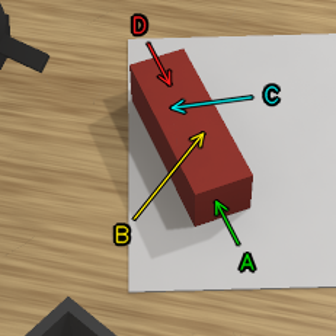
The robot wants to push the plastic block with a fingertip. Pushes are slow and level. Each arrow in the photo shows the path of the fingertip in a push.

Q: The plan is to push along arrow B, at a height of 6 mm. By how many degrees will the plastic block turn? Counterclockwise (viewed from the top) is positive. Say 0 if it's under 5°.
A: 18
